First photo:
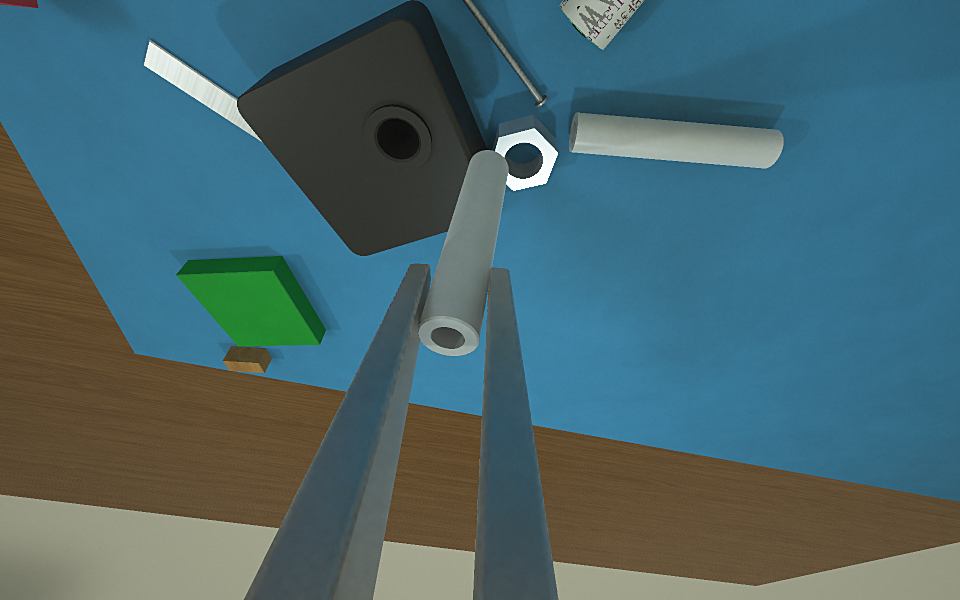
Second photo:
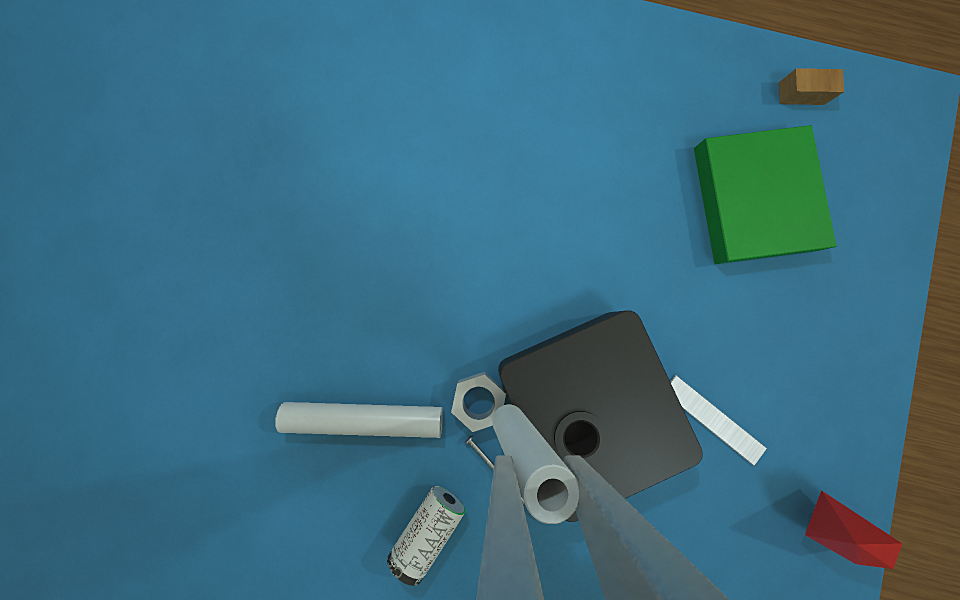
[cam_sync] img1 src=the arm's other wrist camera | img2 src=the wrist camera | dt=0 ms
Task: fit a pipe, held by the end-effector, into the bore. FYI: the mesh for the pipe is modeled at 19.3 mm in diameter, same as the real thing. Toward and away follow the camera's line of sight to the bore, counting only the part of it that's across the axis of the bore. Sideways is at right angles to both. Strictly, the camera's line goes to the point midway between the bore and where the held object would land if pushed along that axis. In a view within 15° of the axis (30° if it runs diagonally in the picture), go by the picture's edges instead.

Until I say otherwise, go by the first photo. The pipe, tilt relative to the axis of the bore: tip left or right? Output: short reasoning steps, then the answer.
Tip at [488, 168]
50 mm back along its center line: [473, 231]
If it were straight, that would be at [483, 232]
The difference has a component of 9.9 px left
At about 2.5 px/mm, that's 9.9 / 2.5 = 4.0 mm
Its back end leans asin(4.0 / 50) = 5° that way, so its tip points right
=> Right

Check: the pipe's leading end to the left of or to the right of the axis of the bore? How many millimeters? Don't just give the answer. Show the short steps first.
Tip at [488, 168], bore at [397, 140]
Gap along the axis ≈ 2.0 mm
Pushed straight in, it lands at [488, 166]
Its miss has a component of 94.7 px right
Scale that way ≈ 2.13 px/mm
Offset = 94.7 / 2.13 = 44.5 mm
=> 44.5 mm right

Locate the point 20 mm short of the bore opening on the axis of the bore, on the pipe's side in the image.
[388, 162]

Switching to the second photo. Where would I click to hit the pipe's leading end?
[508, 421]

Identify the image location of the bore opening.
[581, 439]

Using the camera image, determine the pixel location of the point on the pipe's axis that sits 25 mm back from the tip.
[515, 432]

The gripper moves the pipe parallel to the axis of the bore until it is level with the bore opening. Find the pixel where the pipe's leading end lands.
[508, 420]
